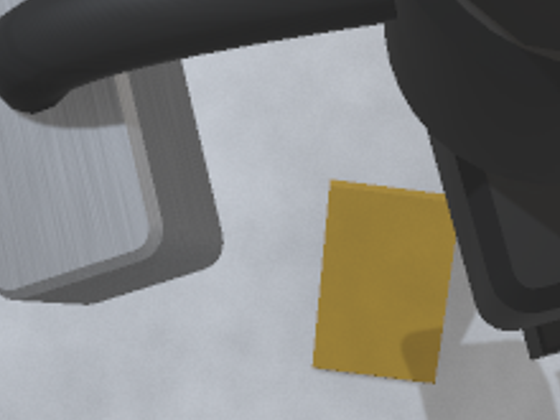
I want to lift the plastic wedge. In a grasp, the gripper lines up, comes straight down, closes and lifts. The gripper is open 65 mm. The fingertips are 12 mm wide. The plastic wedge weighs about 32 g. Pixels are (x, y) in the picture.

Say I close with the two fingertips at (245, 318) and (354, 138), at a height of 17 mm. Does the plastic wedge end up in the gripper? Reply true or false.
false
